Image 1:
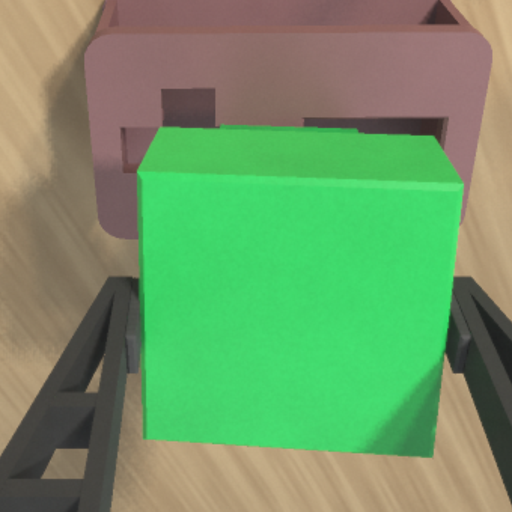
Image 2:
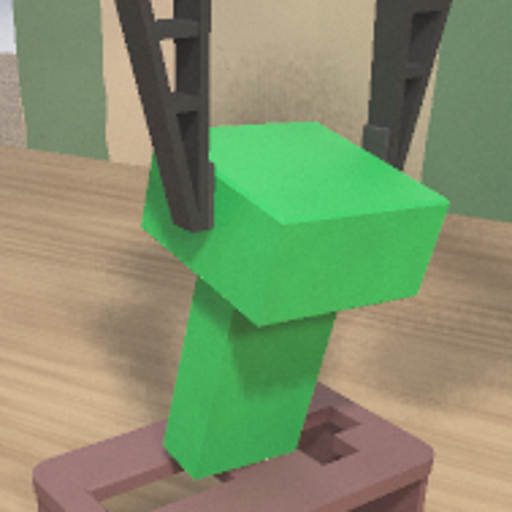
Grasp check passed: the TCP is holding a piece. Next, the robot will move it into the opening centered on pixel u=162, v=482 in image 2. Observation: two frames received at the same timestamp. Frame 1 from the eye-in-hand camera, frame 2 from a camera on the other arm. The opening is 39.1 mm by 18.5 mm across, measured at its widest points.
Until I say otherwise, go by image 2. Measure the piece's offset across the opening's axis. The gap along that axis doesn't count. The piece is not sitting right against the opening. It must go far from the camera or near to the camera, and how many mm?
Near to the camera, by 14 mm.

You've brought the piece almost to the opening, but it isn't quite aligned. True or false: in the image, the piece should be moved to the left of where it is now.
True

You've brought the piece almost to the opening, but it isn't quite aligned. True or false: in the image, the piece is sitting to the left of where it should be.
False

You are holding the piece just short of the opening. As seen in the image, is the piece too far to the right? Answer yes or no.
Yes

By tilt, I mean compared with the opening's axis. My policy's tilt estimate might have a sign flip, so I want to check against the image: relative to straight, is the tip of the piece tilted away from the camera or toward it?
The tip is tilted away from the camera.

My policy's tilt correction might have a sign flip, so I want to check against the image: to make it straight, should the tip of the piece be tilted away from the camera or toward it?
The tip should be tilted toward the camera.

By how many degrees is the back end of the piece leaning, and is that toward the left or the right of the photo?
10.1°, toward the right.

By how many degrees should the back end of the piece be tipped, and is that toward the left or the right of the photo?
10.1°, toward the left.
